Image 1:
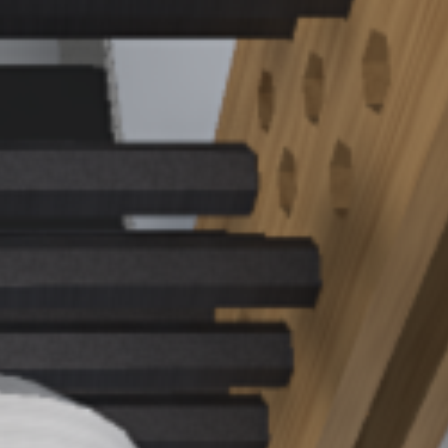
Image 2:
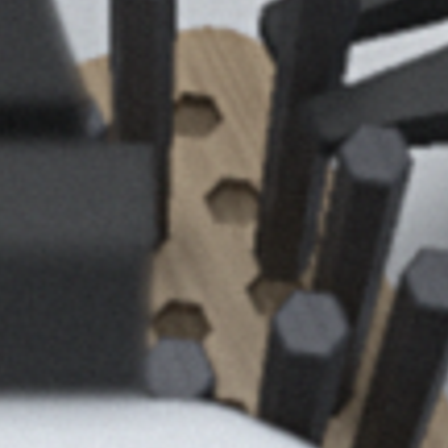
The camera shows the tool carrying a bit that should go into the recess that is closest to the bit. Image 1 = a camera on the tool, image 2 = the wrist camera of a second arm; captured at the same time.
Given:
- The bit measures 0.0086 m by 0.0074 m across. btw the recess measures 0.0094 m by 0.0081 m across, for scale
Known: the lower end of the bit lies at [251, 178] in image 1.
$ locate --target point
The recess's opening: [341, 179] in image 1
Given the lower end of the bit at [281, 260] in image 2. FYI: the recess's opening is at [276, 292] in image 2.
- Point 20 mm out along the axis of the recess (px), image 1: [160, 179]
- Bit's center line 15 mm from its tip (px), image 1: [115, 178]
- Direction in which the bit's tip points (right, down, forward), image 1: [1.00, 0.00, 0.03]
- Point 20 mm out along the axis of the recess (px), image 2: [287, 226]
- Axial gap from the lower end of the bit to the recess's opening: 10 mm
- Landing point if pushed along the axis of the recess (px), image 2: [276, 292]
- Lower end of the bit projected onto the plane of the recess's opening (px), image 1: [341, 178]
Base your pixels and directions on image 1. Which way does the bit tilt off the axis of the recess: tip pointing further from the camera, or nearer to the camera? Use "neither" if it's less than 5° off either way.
neither
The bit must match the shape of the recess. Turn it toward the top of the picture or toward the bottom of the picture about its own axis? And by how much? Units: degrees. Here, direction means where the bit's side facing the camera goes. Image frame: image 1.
0°
